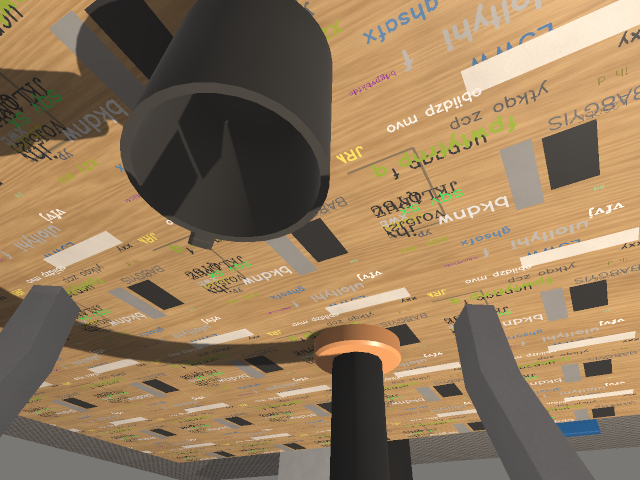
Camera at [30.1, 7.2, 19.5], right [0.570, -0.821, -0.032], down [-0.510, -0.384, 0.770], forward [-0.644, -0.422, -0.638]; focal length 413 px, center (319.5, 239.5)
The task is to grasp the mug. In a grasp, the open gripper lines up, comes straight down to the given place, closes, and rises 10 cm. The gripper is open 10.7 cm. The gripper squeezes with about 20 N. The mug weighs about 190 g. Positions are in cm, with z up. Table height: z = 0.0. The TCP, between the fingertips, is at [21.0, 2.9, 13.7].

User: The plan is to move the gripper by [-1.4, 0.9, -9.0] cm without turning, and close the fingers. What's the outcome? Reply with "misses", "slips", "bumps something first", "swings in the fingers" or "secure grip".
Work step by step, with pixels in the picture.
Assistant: Open fingertips: [129, 123] and [380, 134]
Their height above the table: 4.7 cm
Way in: clear.
The fingers overlap it by 3.3 cm from their tips.
Width at the pads: 7.5 cm
Once gripped, the pads press on it head-on.
Weight: about 190 g
Center of mass: [242, 118], 0.5 cm horizontally from the middle of where it's gripped
The pads can hold that.
Answer: secure grip

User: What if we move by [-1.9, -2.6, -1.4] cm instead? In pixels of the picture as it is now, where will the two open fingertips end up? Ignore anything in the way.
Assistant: [157, 310] and [459, 323]

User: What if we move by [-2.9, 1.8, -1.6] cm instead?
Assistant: [15, 274] and [343, 288]

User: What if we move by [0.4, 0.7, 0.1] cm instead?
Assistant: [42, 286] and [453, 304]
